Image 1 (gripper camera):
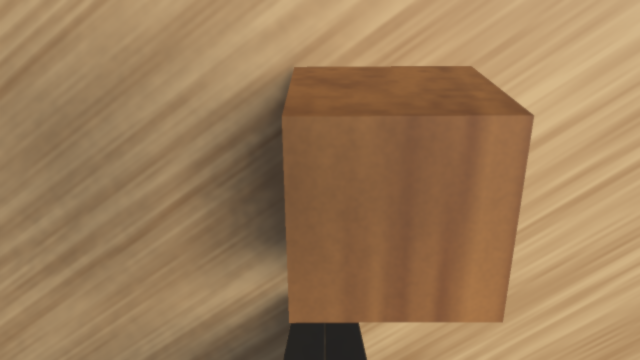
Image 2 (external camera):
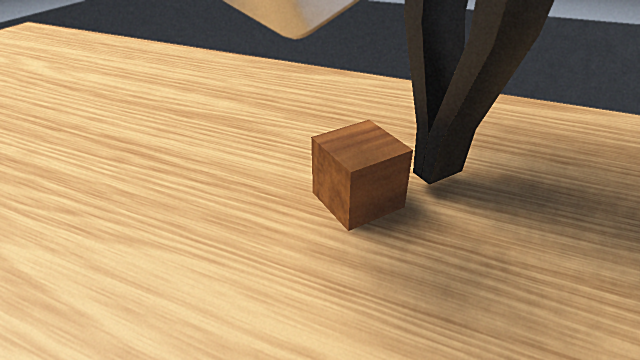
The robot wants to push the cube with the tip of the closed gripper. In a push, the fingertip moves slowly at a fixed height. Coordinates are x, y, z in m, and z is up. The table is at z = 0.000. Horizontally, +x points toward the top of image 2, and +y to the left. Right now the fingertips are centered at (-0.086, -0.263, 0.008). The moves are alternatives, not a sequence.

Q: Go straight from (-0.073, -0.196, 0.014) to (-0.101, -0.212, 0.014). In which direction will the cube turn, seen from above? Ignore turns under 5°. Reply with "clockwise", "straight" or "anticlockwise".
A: anticlockwise

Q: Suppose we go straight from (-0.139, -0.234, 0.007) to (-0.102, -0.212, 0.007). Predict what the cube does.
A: It slides, and turns clockwise by about 25° (seen from above).

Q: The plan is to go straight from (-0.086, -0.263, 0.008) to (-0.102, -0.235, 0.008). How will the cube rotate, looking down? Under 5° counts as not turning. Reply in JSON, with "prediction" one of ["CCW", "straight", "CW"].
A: {"prediction": "CW"}

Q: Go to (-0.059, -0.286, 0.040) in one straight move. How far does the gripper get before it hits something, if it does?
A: All the way

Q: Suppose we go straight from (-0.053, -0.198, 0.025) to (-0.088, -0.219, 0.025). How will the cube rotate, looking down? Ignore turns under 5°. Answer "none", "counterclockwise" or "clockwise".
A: none

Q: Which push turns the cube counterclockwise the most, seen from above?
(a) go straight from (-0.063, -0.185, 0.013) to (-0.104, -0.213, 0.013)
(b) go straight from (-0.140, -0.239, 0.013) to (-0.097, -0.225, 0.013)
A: (a)

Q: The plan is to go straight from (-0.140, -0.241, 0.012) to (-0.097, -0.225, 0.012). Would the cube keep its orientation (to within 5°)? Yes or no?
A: Yes

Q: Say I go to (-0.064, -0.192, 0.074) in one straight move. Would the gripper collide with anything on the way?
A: Yes

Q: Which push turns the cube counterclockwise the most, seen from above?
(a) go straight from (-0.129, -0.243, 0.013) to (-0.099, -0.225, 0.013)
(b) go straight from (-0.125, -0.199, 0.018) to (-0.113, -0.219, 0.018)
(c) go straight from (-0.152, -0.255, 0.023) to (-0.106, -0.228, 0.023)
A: (b)
